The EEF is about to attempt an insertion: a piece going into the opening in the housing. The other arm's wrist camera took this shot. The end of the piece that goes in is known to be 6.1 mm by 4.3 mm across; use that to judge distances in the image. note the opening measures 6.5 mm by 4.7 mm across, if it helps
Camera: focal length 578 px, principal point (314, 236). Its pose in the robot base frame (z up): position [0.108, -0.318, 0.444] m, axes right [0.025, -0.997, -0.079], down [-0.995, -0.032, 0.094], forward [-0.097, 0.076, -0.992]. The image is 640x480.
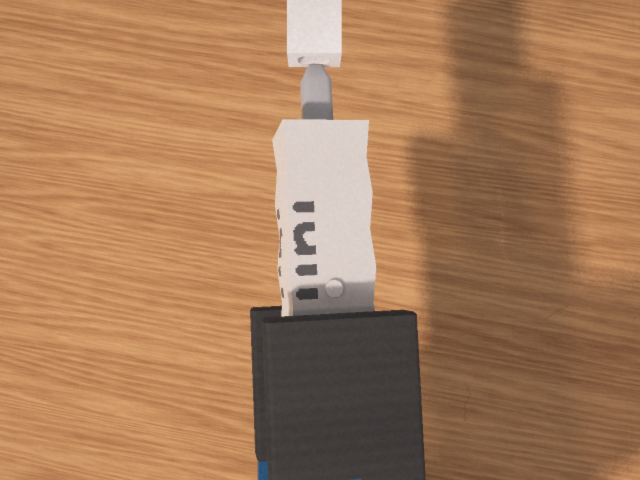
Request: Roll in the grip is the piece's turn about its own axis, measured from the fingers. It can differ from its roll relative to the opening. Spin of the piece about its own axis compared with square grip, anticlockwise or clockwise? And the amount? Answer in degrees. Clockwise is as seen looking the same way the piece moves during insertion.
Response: 1° clockwise

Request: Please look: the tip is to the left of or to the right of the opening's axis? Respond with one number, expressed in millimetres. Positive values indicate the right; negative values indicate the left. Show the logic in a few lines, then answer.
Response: Tip at (315, 66), opening at (314, 60)
Gap along the axis ≈ 0.2 mm
Pushed straight in, it lands at (315, 65)
Its miss has a component of 0.8 px to the right
Scale that way ≈ 5.03 px/mm
Offset = 0.8 / 5.03 = 0.2 mm
Final answer: +0.2

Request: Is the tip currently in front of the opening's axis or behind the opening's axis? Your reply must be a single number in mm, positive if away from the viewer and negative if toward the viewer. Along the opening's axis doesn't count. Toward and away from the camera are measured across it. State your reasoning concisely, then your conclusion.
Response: Tip at (315, 66), opening at (314, 60)
Gap along the axis ≈ 0.2 mm
Pushed straight in, it lands at (315, 65)
Its miss has a component of 4.7 px away from the viewer
Scale that way ≈ 1.6 px/mm
Offset = 4.7 / 1.6 = 2.9 mm
Final answer: +2.9

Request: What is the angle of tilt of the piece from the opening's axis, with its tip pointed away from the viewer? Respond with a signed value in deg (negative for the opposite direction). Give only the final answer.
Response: +2

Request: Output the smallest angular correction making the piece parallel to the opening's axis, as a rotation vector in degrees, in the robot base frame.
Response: [0, -2, -3]

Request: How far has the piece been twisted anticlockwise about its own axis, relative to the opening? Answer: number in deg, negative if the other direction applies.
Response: -11

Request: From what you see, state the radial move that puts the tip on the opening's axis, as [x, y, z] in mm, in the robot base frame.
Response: [0.3, -0.1, 2.9]

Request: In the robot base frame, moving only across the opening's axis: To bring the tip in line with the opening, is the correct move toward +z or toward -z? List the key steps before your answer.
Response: Move to the right ≈ -0.2 mm, along [0.02, -1.00, -0.08]
Move away from the viewer ≈ -2.9 mm, along [-0.12, 0.07, -0.99]
z: -0.2 × -0.08 + -2.9 × -0.99 = 2.9 mm
Final answer: +z

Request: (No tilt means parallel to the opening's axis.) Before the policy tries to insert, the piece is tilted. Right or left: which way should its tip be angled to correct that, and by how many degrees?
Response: Right, 2 degrees

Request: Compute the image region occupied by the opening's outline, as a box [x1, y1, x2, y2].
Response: [297, 56, 330, 64]

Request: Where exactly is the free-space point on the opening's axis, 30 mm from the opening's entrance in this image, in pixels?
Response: (314, 213)

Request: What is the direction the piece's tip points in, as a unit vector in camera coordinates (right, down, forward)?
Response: [-0.04, -1.00, 0.06]

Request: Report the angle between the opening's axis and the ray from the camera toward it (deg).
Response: 72

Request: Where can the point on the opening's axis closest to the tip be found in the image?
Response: (314, 61)

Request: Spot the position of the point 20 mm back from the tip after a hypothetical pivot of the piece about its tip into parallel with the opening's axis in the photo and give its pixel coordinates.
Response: (315, 165)
